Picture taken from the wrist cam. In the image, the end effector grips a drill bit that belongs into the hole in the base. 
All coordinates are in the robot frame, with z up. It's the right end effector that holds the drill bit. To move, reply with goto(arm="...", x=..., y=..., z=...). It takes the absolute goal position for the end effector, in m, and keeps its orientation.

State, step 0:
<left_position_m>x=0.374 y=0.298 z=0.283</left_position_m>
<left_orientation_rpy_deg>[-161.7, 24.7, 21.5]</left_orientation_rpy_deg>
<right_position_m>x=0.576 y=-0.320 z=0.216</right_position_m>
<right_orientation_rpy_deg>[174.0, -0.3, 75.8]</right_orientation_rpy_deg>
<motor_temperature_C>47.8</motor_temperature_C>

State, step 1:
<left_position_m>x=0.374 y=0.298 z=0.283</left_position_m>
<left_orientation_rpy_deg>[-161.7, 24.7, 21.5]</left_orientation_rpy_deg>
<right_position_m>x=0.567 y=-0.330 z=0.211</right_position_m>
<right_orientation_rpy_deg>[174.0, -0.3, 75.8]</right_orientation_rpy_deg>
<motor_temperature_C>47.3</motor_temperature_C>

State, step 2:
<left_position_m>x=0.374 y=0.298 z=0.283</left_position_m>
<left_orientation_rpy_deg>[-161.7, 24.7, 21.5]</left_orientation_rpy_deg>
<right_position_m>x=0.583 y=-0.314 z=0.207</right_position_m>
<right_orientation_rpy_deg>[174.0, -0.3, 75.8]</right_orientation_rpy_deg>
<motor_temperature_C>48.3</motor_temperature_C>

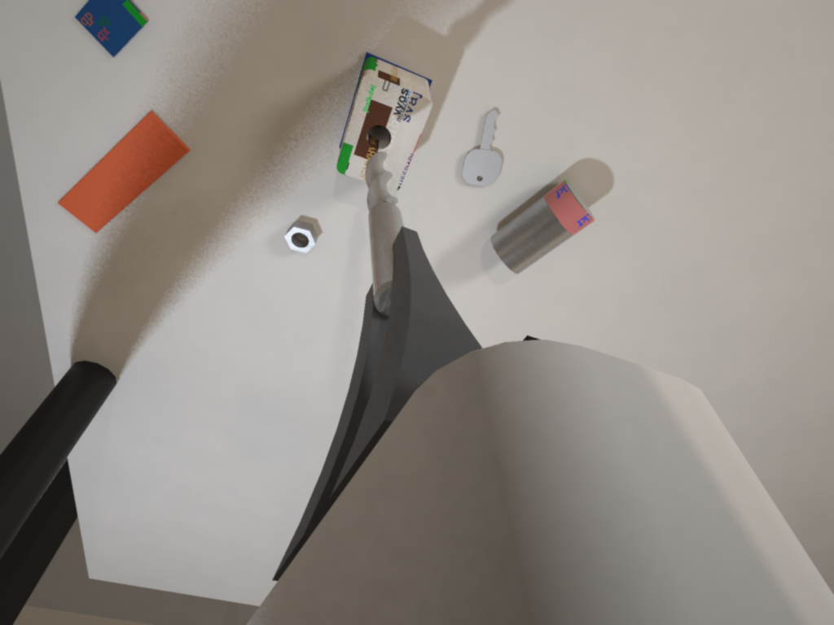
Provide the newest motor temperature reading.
48.3 C
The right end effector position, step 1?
x=0.567 y=-0.330 z=0.211
